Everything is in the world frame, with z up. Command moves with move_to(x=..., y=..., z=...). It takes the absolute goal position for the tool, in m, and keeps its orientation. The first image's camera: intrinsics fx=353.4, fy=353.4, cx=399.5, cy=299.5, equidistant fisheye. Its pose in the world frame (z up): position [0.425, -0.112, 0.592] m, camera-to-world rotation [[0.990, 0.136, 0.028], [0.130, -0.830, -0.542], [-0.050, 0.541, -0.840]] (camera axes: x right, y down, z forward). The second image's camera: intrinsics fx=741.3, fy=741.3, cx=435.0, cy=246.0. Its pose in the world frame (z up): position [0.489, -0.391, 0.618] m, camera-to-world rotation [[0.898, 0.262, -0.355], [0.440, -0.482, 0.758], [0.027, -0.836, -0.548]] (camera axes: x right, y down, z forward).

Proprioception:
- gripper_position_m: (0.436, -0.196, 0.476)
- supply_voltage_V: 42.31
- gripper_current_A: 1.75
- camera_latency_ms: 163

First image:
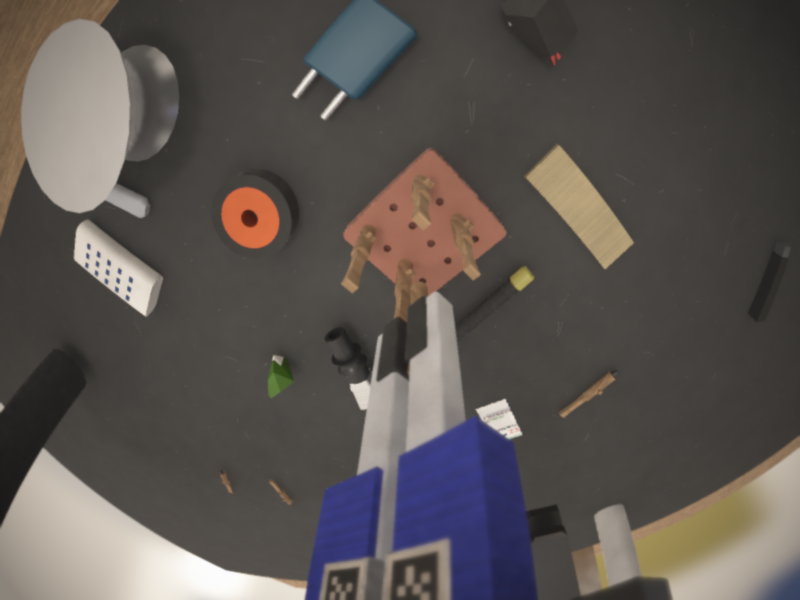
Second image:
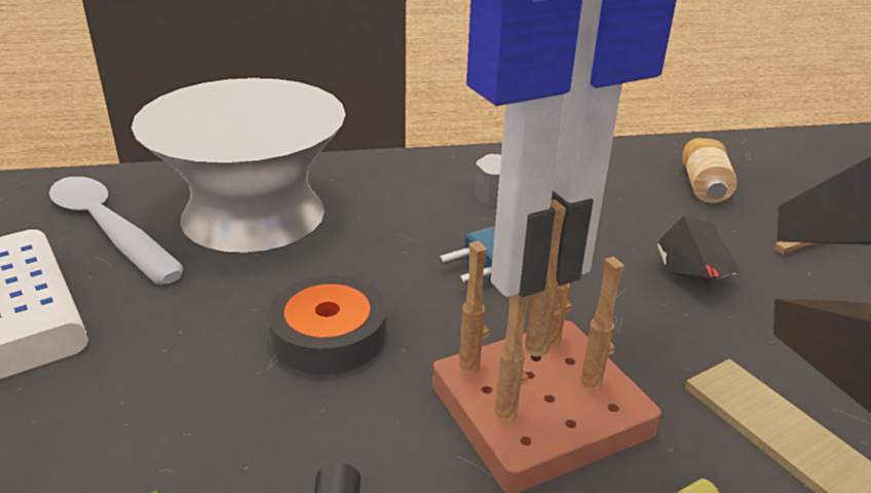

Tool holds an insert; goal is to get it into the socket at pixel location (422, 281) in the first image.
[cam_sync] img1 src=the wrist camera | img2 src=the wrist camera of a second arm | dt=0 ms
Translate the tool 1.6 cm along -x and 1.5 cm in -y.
move_to(x=0.420, y=-0.211, z=0.476)
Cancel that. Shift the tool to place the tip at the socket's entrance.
move_to(x=0.440, y=-0.209, z=0.449)
